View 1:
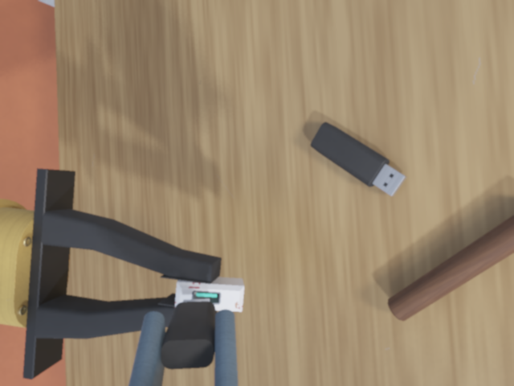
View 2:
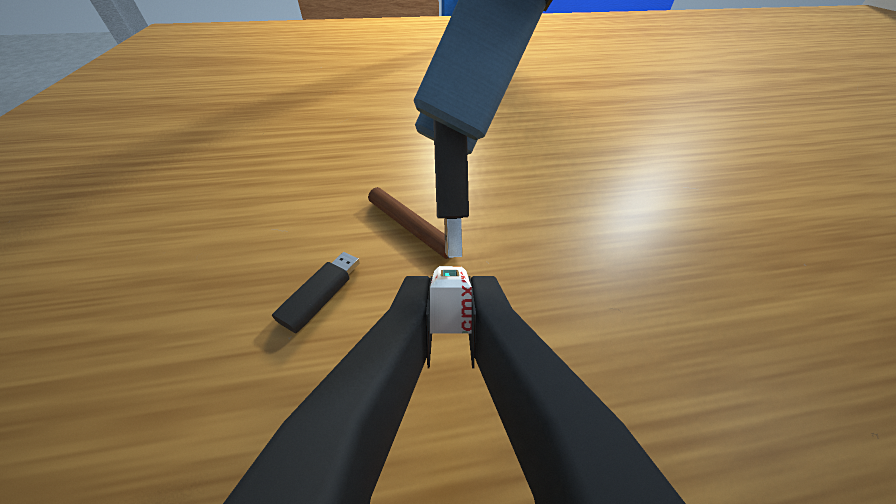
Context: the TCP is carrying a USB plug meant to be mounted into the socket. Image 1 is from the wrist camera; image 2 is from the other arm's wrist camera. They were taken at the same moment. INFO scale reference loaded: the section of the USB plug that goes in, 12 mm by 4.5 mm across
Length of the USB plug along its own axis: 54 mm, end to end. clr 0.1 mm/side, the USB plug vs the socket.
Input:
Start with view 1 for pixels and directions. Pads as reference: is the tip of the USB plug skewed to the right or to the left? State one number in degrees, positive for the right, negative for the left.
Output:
0
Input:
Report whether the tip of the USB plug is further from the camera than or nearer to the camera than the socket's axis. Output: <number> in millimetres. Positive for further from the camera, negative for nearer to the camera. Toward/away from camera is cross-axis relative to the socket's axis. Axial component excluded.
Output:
1
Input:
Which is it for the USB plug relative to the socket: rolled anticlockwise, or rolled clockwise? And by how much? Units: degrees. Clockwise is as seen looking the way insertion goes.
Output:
Anticlockwise, 5°
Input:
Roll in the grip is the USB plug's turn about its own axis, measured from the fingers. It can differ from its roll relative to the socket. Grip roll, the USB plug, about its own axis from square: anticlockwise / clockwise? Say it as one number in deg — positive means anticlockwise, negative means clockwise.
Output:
0
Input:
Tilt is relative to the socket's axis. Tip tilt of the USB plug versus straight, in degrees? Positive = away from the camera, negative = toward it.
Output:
+2°
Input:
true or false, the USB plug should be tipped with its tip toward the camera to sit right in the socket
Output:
true
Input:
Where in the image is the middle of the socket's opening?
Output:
(206, 297)
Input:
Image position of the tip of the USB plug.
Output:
(196, 304)
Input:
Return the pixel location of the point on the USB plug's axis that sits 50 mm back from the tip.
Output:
(188, 349)
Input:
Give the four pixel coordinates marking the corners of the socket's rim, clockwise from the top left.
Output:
(193, 291), (219, 293), (219, 303), (192, 301)
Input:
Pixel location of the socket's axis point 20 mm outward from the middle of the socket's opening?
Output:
(204, 312)
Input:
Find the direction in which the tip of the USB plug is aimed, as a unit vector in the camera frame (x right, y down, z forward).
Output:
[-0.11, -0.02, 0.99]
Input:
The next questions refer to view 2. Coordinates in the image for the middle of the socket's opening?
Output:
(449, 272)
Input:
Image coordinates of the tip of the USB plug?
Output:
(453, 255)
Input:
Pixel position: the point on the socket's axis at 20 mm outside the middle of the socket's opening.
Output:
(449, 213)
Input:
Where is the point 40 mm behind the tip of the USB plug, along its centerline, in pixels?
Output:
(449, 128)
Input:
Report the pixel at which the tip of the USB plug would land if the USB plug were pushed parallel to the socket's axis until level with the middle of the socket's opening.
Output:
(453, 274)
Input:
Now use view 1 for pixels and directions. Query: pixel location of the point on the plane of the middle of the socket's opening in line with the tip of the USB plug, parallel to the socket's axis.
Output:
(197, 299)
